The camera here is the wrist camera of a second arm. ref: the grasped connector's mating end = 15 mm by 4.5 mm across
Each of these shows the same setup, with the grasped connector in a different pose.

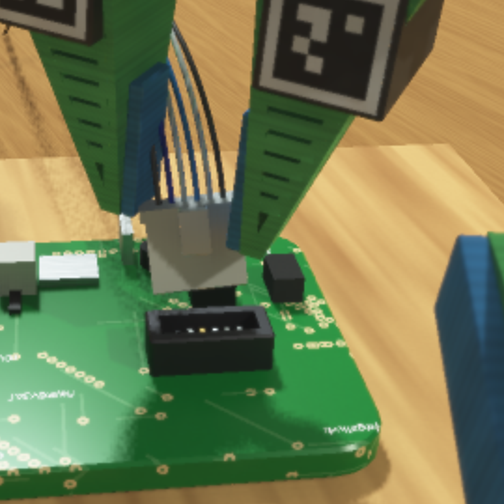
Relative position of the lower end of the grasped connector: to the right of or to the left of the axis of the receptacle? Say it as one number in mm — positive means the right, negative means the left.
-2

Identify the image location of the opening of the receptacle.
(209, 321)

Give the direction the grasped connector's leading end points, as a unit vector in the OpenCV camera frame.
[0.10, 0.93, 0.36]

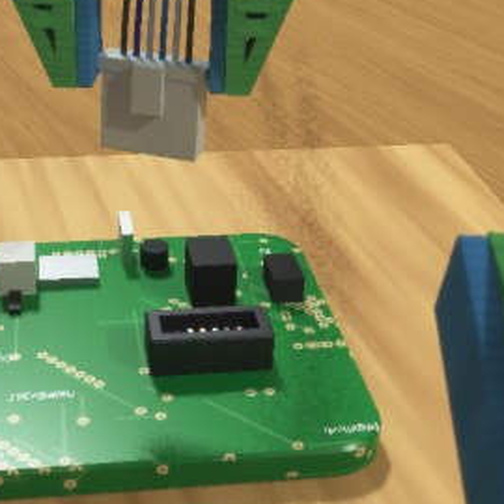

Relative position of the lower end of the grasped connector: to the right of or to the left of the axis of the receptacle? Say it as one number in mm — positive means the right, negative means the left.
-9

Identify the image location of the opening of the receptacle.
(209, 321)

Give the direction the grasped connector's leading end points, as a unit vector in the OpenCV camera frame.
[-0.04, 0.91, 0.42]

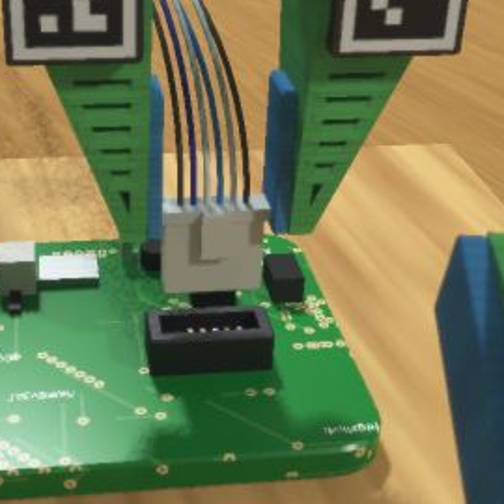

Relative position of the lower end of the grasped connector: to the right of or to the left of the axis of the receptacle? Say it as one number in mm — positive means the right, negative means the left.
0

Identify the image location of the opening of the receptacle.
(209, 321)

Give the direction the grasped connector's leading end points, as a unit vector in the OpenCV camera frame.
[-0.01, 0.88, 0.47]

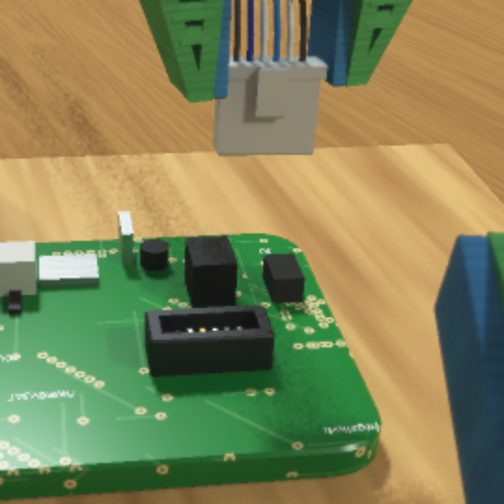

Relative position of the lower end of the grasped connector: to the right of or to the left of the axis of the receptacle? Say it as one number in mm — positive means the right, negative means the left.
7

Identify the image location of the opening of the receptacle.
(209, 321)

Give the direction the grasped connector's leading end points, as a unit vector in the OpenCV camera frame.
[-0.03, 0.91, 0.42]

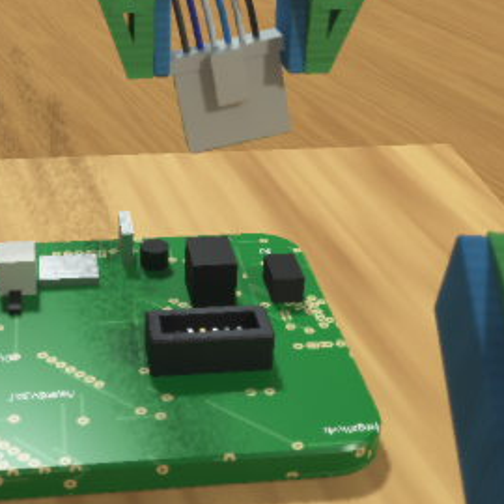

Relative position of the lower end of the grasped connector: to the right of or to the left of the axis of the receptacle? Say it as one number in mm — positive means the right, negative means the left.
3

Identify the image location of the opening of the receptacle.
(209, 321)

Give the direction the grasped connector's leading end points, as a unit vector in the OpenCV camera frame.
[0.19, 0.89, 0.41]

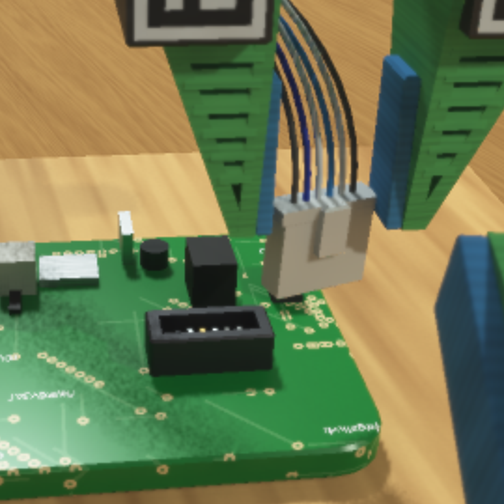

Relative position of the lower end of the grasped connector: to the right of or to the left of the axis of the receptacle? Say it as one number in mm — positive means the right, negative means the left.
15

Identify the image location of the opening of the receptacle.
(209, 321)

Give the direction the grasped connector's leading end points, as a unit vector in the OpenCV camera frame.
[-0.05, 0.88, 0.47]

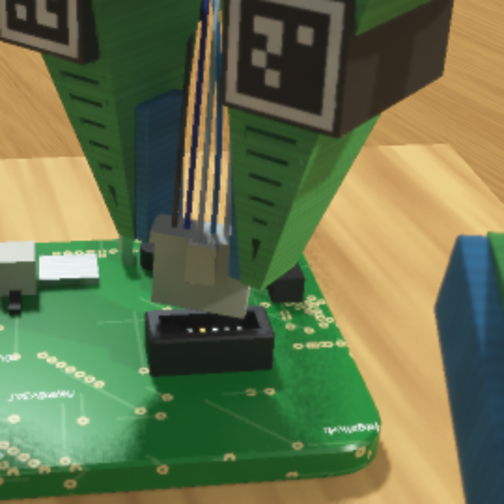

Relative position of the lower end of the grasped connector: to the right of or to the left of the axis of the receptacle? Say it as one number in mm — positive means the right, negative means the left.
-2

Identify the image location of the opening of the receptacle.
(209, 321)

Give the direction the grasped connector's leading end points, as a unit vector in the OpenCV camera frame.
[-0.05, 0.81, 0.59]

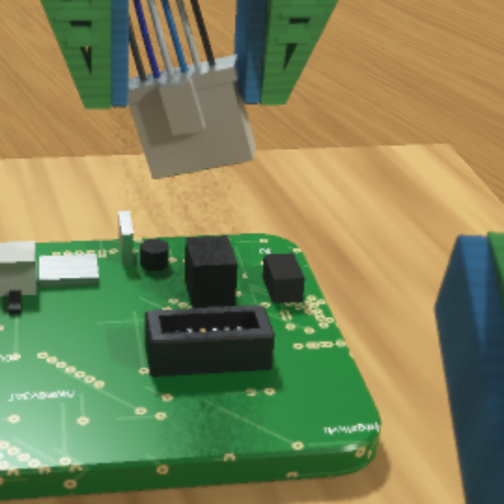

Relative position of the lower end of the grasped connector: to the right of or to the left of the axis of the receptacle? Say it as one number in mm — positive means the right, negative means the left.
-2

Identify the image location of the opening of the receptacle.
(209, 321)

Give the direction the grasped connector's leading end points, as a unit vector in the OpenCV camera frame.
[0.28, 0.86, 0.43]
